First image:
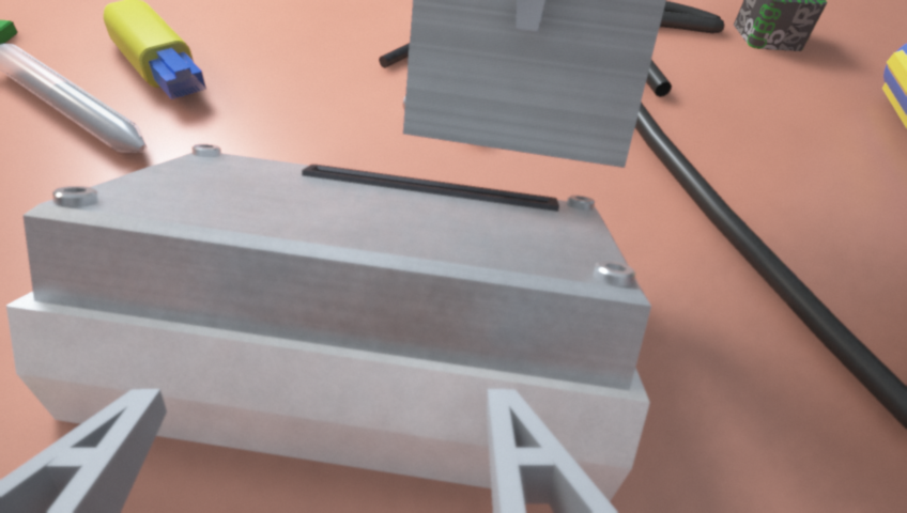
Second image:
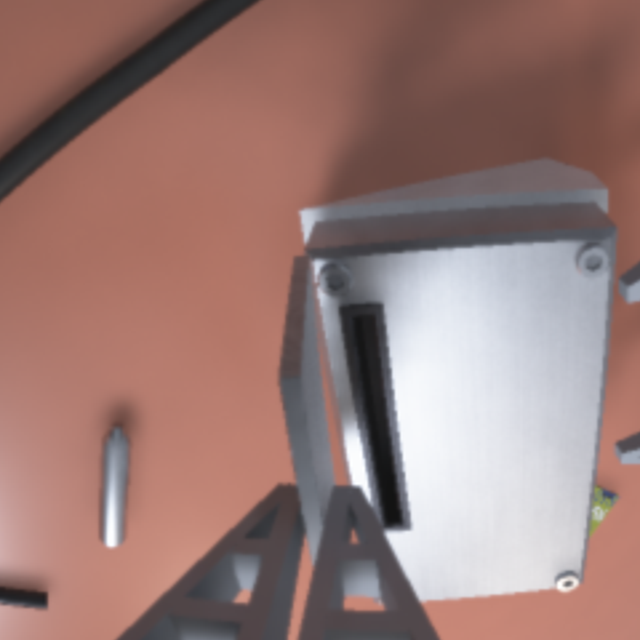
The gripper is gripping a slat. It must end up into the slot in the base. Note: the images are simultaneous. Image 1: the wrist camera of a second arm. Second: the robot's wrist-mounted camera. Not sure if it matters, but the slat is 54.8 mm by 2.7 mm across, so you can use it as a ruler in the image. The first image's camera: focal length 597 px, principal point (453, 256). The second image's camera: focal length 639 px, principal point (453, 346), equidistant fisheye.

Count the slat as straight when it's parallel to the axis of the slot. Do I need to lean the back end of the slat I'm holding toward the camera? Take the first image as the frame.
No.

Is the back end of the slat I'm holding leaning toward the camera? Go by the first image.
Yes.

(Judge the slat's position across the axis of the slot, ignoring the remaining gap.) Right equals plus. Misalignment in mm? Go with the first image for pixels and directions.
18.2 mm

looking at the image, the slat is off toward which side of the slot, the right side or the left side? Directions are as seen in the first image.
the right side

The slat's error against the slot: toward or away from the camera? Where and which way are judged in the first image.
Away
